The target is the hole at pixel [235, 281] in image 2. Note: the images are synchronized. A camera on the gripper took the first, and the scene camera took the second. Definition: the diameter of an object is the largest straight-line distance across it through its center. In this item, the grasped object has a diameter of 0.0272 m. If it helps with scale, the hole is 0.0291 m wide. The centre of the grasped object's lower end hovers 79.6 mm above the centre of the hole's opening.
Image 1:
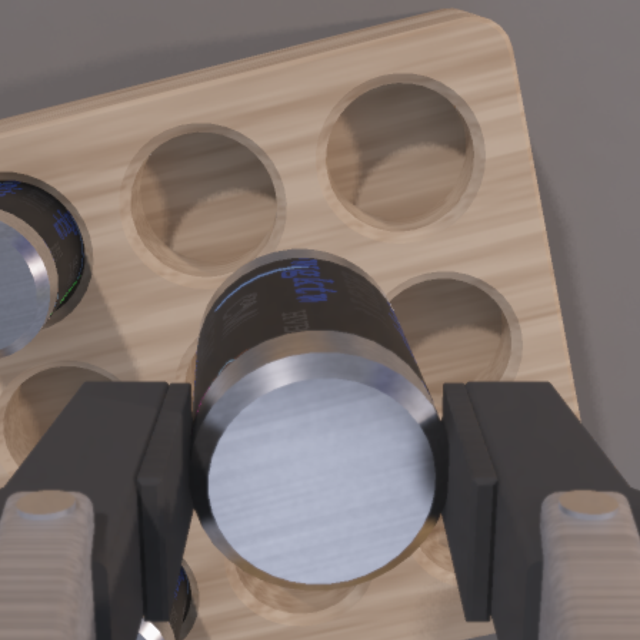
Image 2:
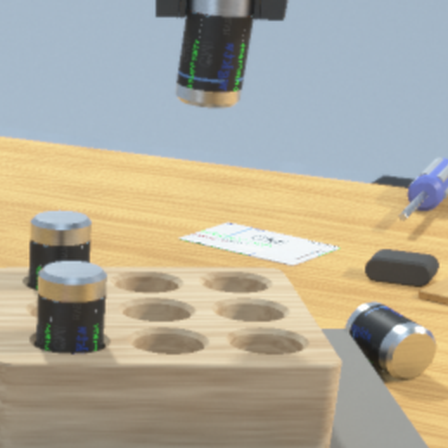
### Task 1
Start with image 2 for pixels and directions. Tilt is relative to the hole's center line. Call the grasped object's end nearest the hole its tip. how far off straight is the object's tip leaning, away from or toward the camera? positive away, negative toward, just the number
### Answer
+2°
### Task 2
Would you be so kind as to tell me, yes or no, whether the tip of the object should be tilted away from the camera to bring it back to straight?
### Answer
No
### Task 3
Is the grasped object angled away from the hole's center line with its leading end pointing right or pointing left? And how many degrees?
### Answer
Left, 4°
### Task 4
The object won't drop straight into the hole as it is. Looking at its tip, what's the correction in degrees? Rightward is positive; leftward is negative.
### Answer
+4°
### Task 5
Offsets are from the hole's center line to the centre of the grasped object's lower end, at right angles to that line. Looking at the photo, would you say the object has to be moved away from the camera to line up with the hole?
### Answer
Yes
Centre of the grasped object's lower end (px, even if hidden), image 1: (298, 342)
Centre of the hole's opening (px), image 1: (400, 160)
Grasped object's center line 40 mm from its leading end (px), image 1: (319, 464)
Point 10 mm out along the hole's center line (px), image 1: (404, 168)
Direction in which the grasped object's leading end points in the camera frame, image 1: [-0.07, -0.36, 0.93]
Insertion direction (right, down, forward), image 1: [0.00, -0.33, 0.94]
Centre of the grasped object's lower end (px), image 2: (206, 101)
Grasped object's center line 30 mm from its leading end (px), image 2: (218, 25)
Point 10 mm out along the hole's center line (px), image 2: (237, 260)
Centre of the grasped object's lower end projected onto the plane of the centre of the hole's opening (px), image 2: (190, 287)
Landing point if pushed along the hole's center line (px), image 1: (304, 223)
